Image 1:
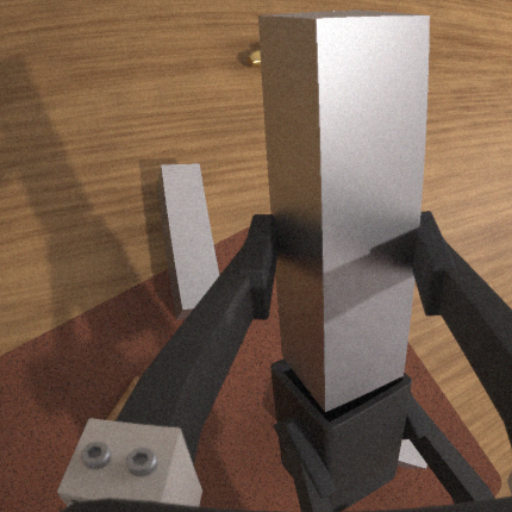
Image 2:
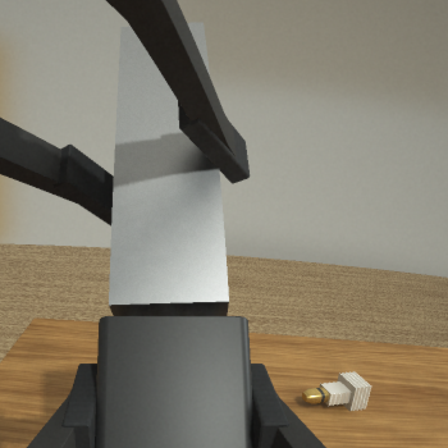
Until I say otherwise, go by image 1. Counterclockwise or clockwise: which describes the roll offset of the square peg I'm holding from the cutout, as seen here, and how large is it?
Clockwise, 5°.

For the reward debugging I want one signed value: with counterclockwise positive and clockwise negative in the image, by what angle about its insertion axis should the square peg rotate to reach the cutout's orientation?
5°

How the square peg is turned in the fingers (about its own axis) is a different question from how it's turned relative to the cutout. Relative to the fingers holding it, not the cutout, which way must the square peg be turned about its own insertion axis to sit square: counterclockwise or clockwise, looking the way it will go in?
Clockwise
